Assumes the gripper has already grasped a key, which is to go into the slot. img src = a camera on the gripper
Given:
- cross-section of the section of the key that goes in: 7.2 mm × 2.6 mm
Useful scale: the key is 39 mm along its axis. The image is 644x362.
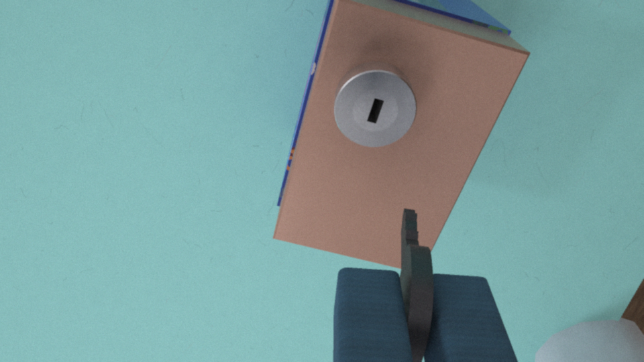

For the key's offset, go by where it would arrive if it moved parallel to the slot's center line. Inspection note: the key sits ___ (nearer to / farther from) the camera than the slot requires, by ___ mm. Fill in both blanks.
Farther from, 11.4 mm
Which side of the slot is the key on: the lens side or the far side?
the far side
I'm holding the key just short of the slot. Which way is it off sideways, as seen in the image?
Right.
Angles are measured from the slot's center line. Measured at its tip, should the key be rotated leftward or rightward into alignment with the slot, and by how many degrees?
Leftward, 5°
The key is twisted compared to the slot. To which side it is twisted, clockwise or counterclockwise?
Counterclockwise
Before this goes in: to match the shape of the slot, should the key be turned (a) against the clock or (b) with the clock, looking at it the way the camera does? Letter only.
b
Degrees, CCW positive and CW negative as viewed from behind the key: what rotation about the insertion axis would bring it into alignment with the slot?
-11°
